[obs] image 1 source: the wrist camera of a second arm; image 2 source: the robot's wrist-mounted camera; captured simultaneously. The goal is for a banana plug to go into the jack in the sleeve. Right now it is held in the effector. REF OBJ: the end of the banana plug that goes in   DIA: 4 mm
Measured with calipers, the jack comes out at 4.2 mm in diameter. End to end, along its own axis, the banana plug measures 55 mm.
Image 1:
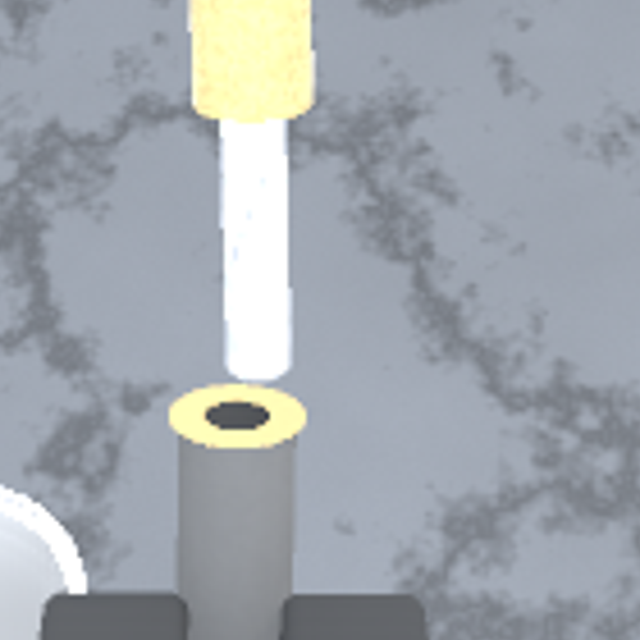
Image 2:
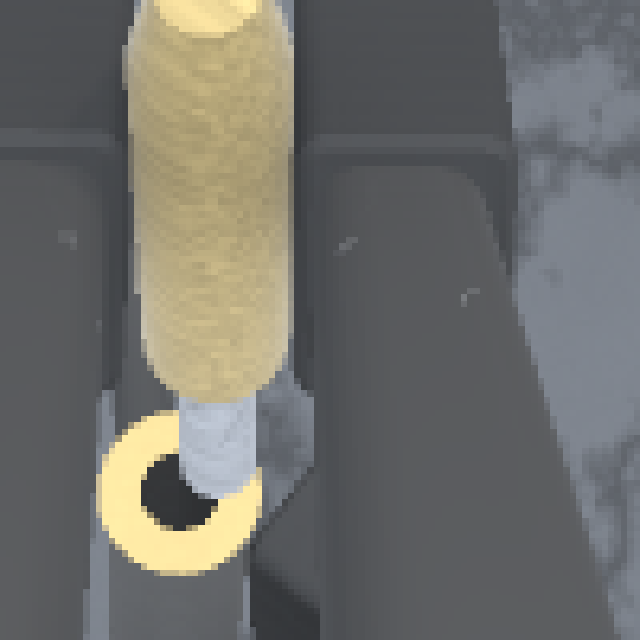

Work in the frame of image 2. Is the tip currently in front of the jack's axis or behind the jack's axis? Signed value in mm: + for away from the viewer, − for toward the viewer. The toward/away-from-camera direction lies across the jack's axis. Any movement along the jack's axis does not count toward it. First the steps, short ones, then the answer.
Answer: Image 2: tip at (218, 463), jack at (179, 491)
Image 1: tip at (258, 373), jack at (237, 416)
Let g be the gap along the axis, d the offset away from image 2's camera, and s the offset to the right in image 2
s ≈ 2.0 mm
In image 2 it looks 1.4 mm out along the axis: 0.35 g + 0.94 d - 0.01 s = 1.4
In image 1 it looks 2.7 mm out along the axis: 0.89 g + 0.27 d - 0.36 s = 2.7
Solving: g = 3.8 mm, d = 0.1 mm
So: 0.1

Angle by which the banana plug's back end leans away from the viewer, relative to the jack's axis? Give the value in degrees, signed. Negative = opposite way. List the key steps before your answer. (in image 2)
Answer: If it were straight, the banana plug would be seen about 21° from end-on
It's seen about 20° from end-on
Its back end leans 21 - 20 = 1° toward the viewer, so its tip points away from the viewer
So: -1

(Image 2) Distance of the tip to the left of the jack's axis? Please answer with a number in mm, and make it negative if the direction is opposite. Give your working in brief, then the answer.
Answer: Tip at (218, 463), jack at (179, 491)
Gap along the axis ≈ 3.8 mm
Pushed straight in, it lands at (217, 490)
Its miss has a component of 37.6 px to the right
Scale that way ≈ 18.8 px/mm
Offset = 37.6 / 18.8 = 2.0 mm
So: -2.0

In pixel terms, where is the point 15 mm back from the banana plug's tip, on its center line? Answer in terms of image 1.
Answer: (253, 148)

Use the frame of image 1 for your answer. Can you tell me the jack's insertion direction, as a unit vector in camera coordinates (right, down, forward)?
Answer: [-0.02, 0.95, 0.31]

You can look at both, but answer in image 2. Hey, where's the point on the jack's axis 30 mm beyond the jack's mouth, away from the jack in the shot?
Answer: (187, 251)

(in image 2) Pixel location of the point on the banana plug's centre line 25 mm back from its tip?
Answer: (214, 273)

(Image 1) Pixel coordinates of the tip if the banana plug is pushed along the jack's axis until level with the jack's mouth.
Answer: (257, 427)
